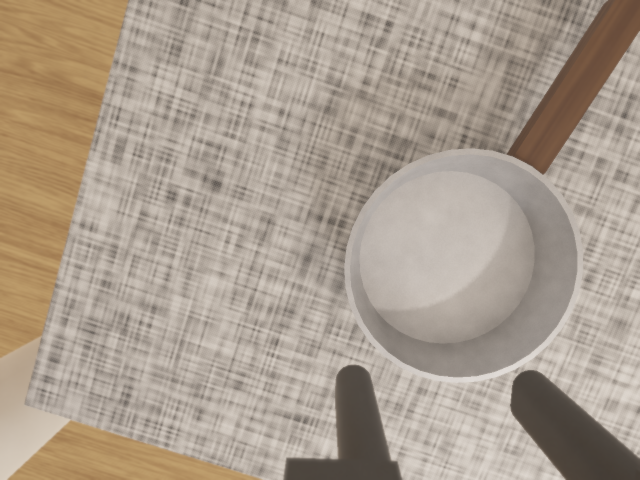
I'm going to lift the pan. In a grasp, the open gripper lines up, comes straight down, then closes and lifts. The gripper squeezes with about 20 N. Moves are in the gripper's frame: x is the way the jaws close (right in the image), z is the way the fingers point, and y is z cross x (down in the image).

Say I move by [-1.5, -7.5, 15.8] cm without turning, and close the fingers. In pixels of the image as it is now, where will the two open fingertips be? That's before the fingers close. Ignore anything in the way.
[326, 165] and [392, 167]

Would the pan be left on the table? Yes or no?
Yes
